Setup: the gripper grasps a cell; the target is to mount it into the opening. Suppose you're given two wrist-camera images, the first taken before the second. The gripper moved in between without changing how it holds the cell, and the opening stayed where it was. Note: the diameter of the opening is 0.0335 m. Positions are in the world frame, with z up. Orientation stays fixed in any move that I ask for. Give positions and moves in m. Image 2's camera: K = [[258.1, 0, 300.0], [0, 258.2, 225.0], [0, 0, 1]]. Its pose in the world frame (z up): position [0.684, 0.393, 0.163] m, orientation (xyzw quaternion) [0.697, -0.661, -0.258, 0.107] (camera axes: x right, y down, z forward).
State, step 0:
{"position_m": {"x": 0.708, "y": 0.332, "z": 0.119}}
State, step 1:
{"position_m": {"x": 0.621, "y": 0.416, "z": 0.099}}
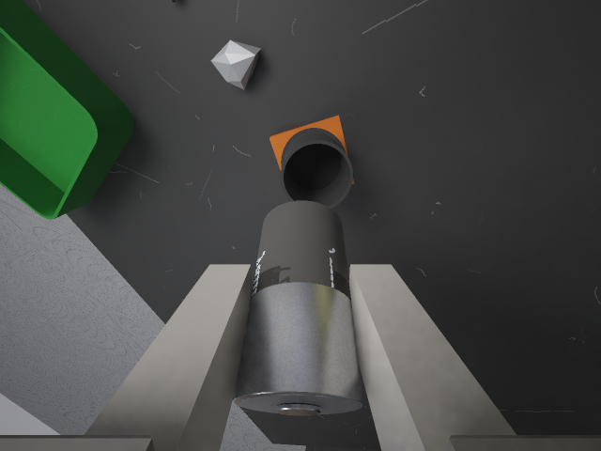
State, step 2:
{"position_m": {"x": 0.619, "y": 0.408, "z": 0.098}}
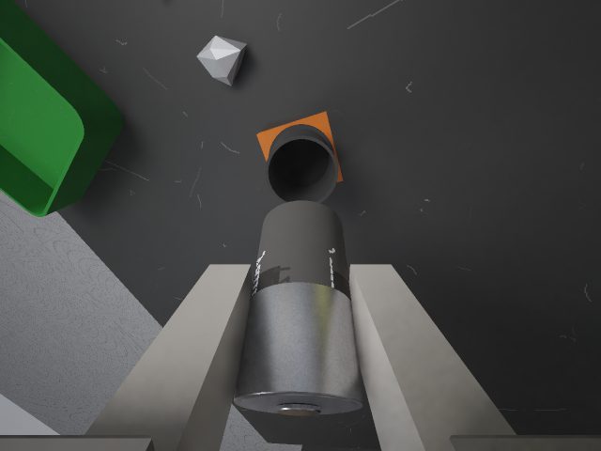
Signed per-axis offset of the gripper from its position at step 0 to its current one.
{"x": -0.089, "y": 0.076, "z": -0.021}
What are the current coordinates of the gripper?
{"x": 0.619, "y": 0.408, "z": 0.098}
